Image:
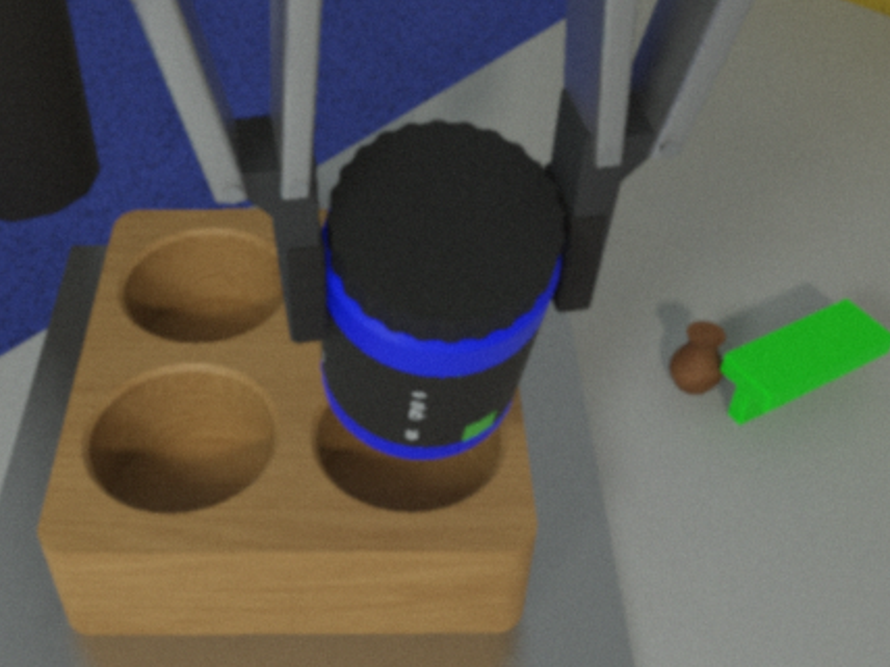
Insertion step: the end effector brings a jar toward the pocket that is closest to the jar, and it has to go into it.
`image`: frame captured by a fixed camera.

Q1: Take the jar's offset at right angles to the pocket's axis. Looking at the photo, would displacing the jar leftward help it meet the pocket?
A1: Yes
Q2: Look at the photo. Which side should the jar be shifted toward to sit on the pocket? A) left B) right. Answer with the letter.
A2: A
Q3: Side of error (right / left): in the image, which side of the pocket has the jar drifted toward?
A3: Right
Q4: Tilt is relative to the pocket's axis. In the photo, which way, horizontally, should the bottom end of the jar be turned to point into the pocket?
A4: Right
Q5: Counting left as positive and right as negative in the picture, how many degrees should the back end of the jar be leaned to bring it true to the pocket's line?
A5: 3.3°
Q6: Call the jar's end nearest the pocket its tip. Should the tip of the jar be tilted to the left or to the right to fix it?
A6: The tip should be tilted to the right.
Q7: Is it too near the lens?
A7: Yes
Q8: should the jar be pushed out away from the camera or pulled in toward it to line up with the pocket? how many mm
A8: pushed out away from the camera, 4.9 mm
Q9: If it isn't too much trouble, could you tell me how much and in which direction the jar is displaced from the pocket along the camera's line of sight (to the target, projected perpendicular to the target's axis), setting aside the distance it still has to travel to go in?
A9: 4.9 mm toward the camera
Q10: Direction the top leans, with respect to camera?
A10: Toward the camera.
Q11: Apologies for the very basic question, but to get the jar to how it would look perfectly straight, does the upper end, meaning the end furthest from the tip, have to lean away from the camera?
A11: Yes
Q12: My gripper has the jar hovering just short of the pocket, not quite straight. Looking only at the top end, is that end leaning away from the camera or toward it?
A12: Toward the camera.
